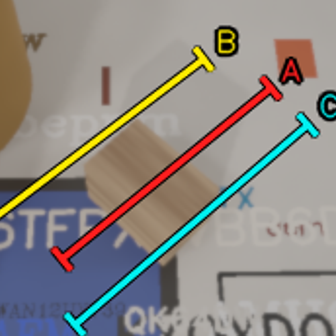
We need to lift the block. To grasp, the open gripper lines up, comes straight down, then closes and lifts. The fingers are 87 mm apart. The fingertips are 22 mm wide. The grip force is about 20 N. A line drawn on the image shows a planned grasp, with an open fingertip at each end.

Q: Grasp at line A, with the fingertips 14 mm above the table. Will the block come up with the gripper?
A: Yes
